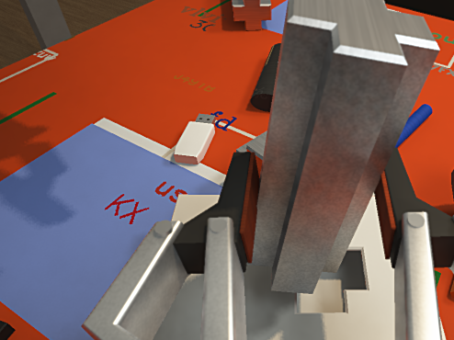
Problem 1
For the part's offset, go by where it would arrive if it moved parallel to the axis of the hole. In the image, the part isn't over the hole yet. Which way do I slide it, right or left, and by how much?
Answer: Right, 12.2 mm
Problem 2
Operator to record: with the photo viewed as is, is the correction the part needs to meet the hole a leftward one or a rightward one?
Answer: Rightward
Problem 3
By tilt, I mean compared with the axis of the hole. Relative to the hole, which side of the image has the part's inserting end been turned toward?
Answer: Left
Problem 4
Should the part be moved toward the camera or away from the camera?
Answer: away from the camera
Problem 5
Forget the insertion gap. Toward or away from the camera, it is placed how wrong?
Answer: Too much toward the camera
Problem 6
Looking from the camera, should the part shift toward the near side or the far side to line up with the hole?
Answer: Far side
